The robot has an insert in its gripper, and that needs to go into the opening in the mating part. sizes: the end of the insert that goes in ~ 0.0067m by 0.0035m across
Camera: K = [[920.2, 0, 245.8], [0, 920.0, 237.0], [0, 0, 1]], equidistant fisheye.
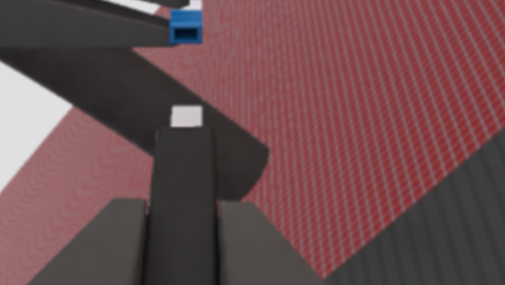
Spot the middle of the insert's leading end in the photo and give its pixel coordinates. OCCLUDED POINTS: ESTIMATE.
(187, 113)
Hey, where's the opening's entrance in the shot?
(186, 34)
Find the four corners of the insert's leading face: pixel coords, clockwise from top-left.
(172, 106), (201, 106), (201, 120), (172, 120)
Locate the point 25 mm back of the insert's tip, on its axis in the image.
(185, 160)
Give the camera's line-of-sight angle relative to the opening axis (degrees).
16
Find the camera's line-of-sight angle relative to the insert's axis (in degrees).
23
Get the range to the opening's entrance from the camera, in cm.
26.9 cm
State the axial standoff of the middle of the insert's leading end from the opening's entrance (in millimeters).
59
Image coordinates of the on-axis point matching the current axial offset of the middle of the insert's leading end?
(186, 105)
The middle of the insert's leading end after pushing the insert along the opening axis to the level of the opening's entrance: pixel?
(187, 40)
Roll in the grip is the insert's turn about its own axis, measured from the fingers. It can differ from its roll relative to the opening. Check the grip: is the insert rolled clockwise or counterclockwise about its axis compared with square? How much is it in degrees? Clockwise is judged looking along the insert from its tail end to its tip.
3 degrees counterclockwise
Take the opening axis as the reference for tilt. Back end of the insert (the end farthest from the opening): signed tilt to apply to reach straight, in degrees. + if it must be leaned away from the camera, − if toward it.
-2°
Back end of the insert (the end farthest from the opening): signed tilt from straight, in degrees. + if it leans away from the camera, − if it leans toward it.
2°
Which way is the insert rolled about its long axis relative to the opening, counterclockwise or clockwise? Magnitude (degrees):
0 degrees
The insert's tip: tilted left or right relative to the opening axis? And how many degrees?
1 degree right
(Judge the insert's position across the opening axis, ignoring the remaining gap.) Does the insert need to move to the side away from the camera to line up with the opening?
No
